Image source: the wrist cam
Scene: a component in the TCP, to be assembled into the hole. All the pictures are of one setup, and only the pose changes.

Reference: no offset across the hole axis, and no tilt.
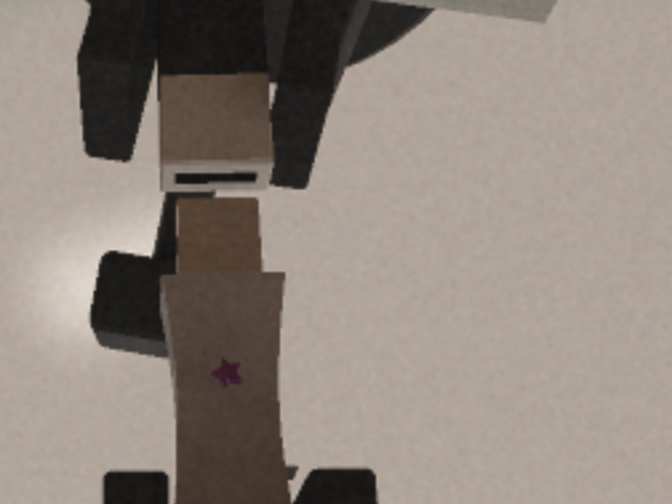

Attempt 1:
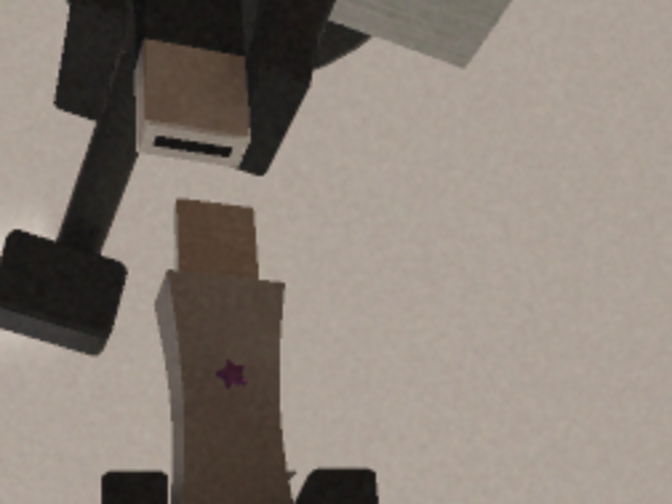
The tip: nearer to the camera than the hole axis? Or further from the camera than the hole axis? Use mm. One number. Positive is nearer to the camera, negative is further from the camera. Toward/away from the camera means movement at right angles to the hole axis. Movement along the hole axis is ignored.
-0.6

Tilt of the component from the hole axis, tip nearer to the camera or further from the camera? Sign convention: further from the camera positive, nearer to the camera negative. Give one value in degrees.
0

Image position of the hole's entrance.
(193, 146)

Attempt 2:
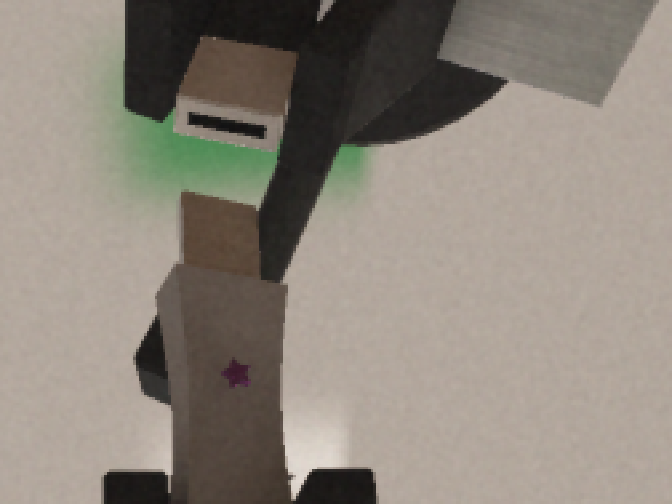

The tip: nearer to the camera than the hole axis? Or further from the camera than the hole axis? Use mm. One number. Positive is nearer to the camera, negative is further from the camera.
-1.9

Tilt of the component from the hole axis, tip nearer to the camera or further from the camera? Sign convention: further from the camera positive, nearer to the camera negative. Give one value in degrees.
-8

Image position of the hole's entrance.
(226, 125)

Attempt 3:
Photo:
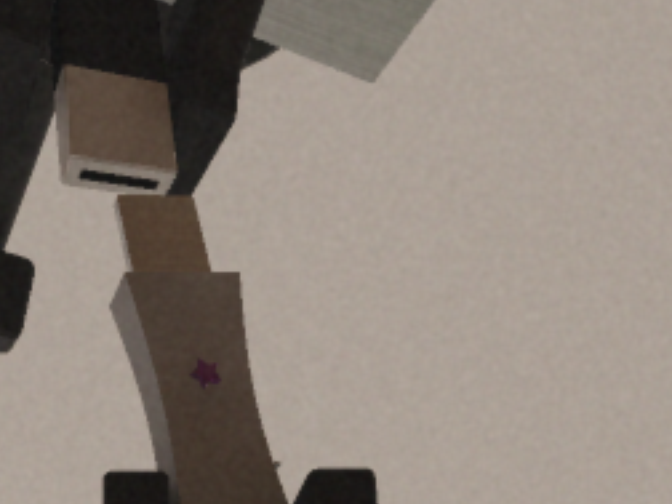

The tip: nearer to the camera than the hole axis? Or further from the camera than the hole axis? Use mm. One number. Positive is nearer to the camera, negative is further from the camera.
0.9

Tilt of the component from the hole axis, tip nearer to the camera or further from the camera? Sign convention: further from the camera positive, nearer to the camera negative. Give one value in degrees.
-1

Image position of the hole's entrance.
(119, 179)

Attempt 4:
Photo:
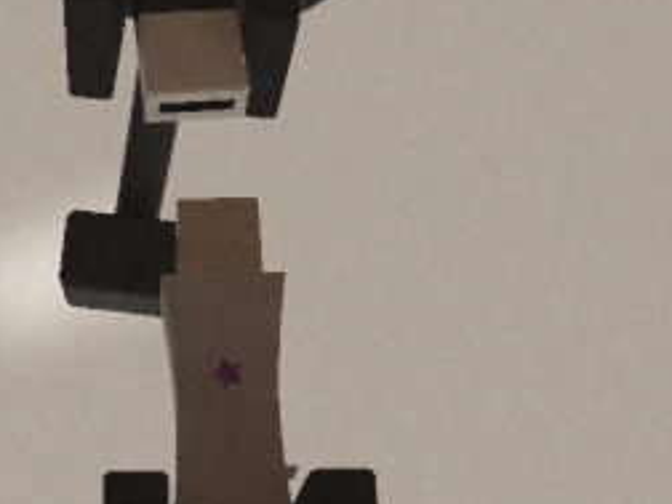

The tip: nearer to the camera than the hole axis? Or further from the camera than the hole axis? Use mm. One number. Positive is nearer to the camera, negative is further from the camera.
5.6

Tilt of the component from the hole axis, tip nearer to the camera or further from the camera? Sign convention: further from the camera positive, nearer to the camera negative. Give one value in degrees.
1

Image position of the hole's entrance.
(196, 106)

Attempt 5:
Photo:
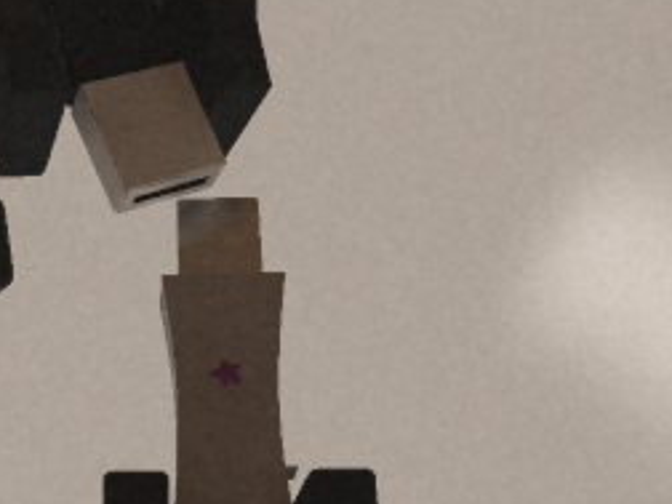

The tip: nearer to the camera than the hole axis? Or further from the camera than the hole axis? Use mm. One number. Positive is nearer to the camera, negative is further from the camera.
-5.6

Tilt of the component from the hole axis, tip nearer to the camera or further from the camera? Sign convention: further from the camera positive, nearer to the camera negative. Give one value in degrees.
22

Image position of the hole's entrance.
(171, 190)

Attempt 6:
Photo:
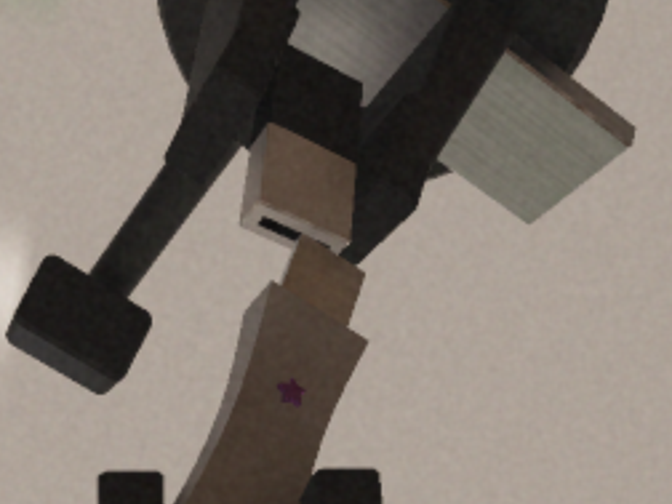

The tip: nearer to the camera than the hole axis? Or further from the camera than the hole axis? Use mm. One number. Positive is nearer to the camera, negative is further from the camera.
-1.9

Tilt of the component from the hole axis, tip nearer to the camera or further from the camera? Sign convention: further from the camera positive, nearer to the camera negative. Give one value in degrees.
7

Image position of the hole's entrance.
(294, 235)

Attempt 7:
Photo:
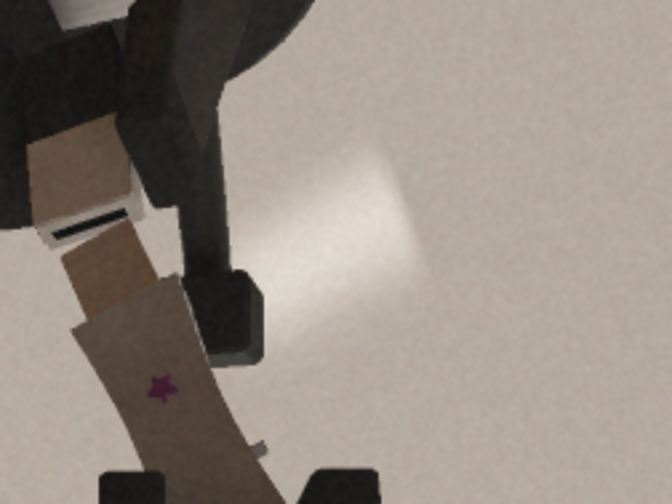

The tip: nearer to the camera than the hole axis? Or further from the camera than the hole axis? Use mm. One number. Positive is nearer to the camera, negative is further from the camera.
1.4

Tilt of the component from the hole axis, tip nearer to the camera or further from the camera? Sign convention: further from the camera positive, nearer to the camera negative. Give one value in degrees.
3

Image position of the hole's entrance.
(89, 224)
